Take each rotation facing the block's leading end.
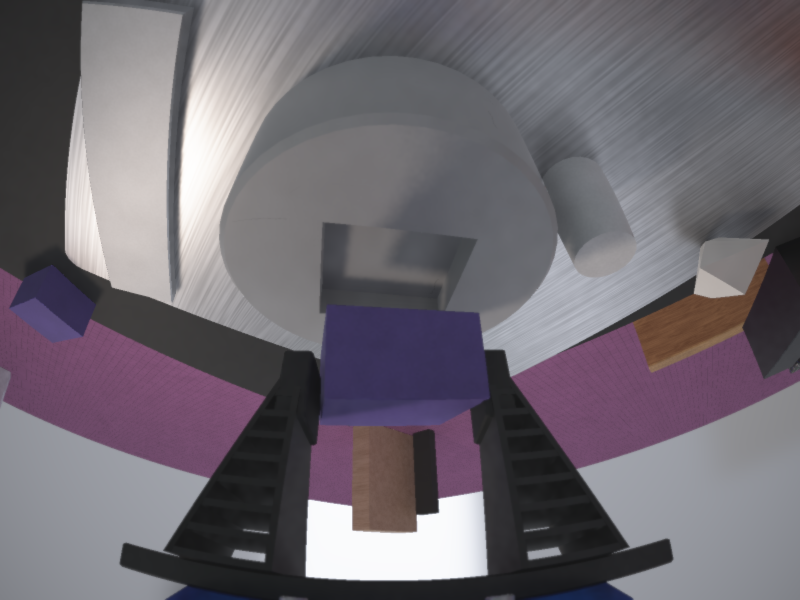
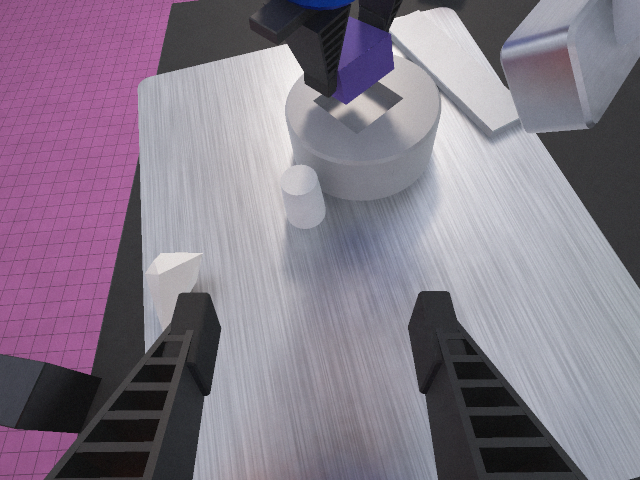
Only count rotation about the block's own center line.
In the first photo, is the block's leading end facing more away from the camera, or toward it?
Away

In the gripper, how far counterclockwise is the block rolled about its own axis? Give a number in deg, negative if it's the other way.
+12

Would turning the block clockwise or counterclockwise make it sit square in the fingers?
Clockwise
